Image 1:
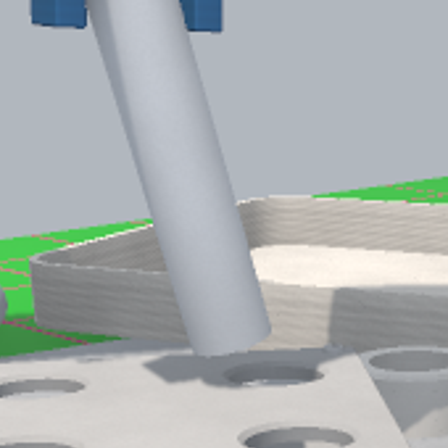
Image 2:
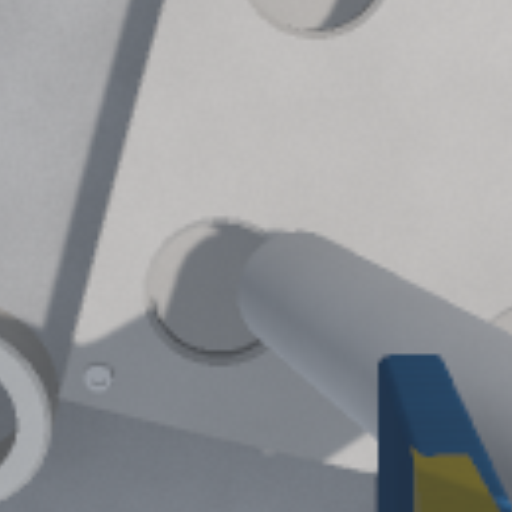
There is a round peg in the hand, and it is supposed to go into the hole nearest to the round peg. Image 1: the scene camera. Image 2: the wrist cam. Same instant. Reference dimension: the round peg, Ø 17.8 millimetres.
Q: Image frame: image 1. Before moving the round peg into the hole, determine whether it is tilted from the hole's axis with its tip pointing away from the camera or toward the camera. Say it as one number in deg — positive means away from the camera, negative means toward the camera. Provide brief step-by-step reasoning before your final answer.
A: If it were straight, the round peg would be seen about 78° from end-on
It's seen about 72° from end-on
Its back end leans 78 - 72 = 6° toward the camera, so its tip points away from the camera
Answer: +6
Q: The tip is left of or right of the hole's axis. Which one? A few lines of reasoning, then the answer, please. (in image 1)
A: Tip at [232, 339], hole at [276, 373]
Gap along the axis ≈ 9.1 mm
Pushed straight in, it lands at [234, 381]
Its miss has a component of 42.3 px left
Scale that way ≈ 4.55 px/mm
Offset = 42.3 / 4.55 = 9.3 mm
Answer: Left
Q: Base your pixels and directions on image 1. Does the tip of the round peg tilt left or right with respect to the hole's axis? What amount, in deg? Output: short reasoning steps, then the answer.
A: Tip at [232, 339]
50 mm back along its center line: [164, 109]
If it were straight, that would be at [218, 98]
The difference has a component of 54.1 px left
At about 4.93 px/mm, that's 54.1 / 4.93 = 11.0 mm
Its back end leans asin(11.0 / 50) = 13° that way, so its tip points right
Answer: 13 degrees right
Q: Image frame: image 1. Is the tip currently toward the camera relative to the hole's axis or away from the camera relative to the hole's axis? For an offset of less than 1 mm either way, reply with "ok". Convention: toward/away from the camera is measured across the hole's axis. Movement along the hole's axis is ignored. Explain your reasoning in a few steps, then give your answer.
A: Image 1: tip at [232, 339], hole at [276, 373]
Image 2: tip at [296, 290], hole at [220, 292]
Let g be the gap along the axis, d the offset away from image 1's camera, and s the offset to the right in image 1
s ≈ -9.3 mm
In image 1 it looks 7.5 mm out along the axis: 0.97 g + 0.23 d = 7.5
In image 2 it looks 1.1 mm out along the axis: 0.27 g + 0.87 d - 0.42 s = 1.1
Solving: g = 9.2 mm, d = -6.1 mm
Answer: Toward
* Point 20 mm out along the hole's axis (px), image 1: [272, 282]
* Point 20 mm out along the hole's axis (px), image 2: [225, 331]
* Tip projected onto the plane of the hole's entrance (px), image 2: [290, 275]
